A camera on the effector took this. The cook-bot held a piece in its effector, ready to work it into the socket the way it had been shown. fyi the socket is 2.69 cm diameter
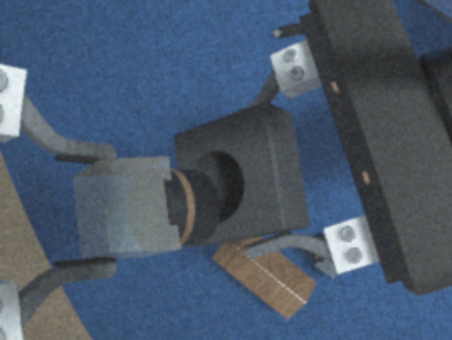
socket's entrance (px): (213, 186)
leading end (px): (196, 207)
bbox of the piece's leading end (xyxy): [175, 172, 220, 242]
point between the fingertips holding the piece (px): (112, 211)
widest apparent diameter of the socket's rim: 73 px
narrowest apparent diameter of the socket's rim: 57 px
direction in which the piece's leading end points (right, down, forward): [0.54, -0.05, 0.84]
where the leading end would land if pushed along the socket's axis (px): (210, 207)
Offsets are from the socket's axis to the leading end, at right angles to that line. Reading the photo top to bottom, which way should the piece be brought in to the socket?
Toward the top
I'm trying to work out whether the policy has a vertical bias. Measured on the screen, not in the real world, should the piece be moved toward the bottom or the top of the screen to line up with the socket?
Top
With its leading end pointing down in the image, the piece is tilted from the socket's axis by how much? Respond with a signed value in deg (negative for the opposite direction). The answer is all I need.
-4
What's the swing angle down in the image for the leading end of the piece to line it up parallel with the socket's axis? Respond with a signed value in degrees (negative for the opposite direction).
+4
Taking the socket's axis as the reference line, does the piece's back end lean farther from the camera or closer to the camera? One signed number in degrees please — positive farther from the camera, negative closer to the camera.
+11
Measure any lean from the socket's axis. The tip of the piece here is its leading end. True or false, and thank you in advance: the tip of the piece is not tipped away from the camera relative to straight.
True
